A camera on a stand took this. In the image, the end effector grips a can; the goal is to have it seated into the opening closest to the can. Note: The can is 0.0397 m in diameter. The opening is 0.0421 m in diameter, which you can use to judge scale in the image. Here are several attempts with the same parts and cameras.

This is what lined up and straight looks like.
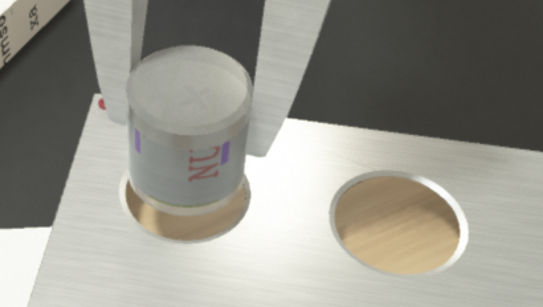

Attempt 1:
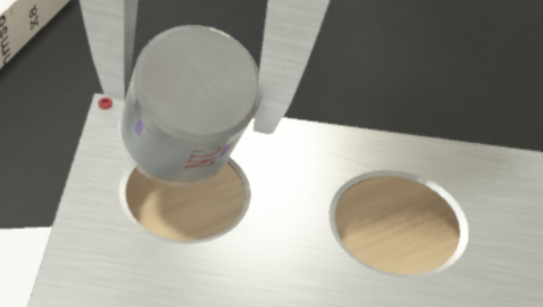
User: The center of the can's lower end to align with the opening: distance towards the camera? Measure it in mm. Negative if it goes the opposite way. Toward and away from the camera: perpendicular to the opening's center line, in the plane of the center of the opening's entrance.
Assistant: 10
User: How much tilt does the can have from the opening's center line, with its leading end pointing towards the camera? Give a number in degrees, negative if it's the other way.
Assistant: -20
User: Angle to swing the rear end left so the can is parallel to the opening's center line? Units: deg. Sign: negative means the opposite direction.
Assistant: 9
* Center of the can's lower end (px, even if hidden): [175, 134]
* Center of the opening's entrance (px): [185, 190]
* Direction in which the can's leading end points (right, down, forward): [-0.12, 0.36, 0.92]

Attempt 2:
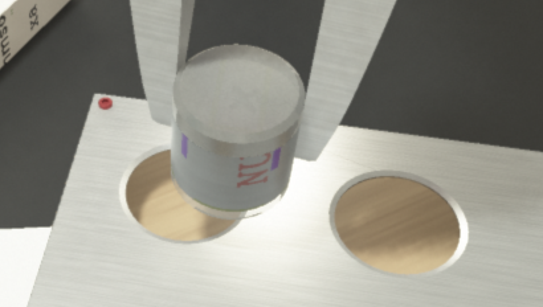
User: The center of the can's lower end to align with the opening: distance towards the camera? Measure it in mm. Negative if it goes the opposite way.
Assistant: -5
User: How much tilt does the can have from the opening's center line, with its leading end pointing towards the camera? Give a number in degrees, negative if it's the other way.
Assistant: -4
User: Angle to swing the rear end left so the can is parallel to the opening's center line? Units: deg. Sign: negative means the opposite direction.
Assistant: 0
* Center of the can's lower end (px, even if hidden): [230, 173]
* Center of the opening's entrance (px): [185, 190]
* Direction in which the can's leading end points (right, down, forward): [0.02, 0.62, 0.79]

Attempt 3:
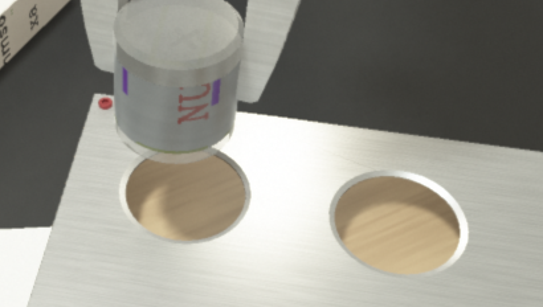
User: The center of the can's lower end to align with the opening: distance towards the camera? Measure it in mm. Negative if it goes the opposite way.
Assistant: 5
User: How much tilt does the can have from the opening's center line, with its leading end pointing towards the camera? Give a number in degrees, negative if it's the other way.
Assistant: 3
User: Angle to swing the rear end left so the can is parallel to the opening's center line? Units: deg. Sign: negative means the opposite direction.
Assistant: 1
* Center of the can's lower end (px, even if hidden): [174, 125]
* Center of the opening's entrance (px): [185, 190]
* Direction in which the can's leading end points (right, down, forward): [0.00, 0.70, 0.71]

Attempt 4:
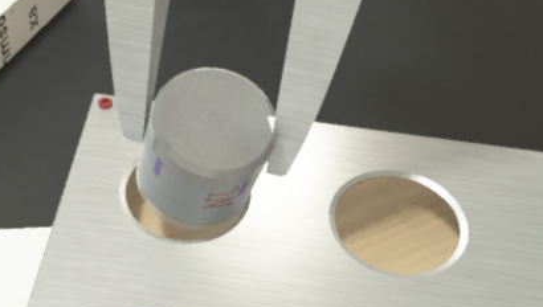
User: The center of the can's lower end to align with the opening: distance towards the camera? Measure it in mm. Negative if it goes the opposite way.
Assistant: 1
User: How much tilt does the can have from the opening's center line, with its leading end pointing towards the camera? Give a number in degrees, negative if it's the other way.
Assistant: -13
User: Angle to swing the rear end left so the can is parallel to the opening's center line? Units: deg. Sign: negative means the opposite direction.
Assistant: 8
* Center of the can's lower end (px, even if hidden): [192, 180]
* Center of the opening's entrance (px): [185, 190]
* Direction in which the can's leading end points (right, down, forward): [-0.11, 0.47, 0.88]

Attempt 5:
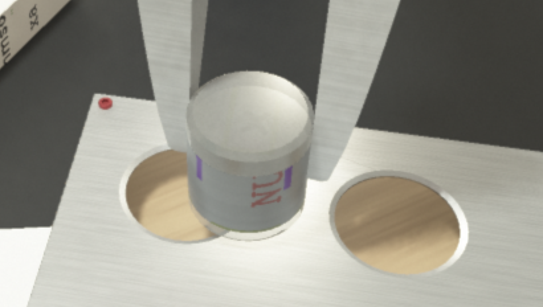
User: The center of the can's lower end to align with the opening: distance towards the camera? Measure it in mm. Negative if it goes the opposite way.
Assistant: -4
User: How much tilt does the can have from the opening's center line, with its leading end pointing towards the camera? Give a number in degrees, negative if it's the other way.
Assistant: 0
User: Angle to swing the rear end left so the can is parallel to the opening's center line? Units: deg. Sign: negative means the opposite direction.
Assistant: -3
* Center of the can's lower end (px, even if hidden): [246, 198]
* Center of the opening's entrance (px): [185, 190]
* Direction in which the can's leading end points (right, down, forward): [0.06, 0.67, 0.74]

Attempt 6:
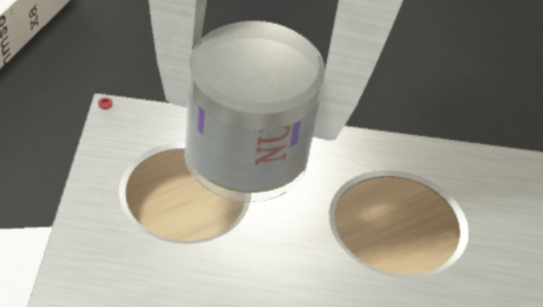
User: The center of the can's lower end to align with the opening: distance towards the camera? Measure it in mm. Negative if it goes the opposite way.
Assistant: -6
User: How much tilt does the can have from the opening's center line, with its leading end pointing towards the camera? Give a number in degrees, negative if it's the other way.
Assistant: 1
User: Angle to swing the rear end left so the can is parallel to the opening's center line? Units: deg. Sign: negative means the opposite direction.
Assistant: 1
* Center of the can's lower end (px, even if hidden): [245, 159]
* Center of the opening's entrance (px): [185, 190]
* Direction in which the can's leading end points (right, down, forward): [0.01, 0.68, 0.74]

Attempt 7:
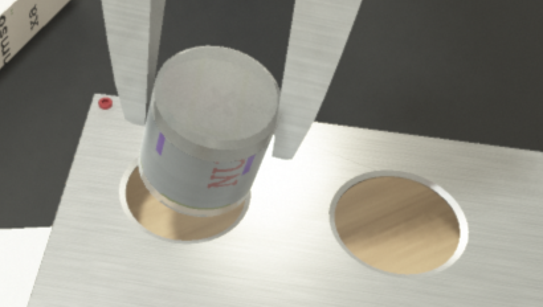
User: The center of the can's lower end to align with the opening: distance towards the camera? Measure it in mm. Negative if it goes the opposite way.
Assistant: -1
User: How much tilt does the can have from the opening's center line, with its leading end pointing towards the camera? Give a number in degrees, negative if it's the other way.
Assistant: -7
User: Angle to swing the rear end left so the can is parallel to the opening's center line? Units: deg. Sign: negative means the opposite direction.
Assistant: 8
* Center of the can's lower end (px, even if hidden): [195, 169]
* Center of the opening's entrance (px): [185, 190]
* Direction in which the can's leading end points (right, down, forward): [-0.11, 0.56, 0.82]
